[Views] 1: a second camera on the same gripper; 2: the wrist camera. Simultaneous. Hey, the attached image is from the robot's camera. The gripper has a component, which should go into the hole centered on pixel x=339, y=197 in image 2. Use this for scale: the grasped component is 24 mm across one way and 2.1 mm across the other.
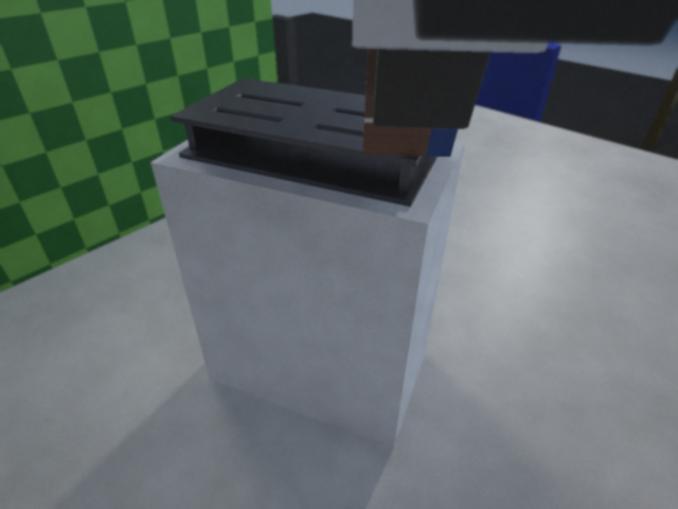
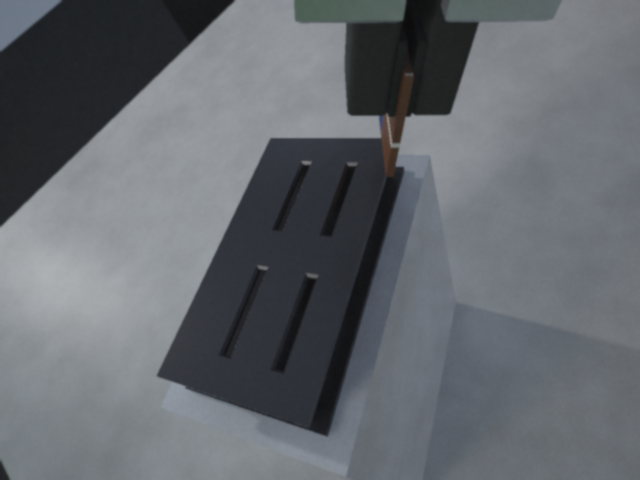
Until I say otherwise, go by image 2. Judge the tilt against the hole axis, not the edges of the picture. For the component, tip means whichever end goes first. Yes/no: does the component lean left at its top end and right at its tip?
no

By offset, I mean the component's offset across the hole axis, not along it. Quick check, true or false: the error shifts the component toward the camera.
False

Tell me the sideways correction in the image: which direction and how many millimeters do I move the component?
Left, 17 mm

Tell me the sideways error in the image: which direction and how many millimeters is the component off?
Right, 17 mm

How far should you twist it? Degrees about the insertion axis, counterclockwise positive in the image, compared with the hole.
-19.4

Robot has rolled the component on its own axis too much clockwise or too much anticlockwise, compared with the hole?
anticlockwise

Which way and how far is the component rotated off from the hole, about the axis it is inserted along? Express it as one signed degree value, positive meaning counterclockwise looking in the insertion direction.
+19.4°
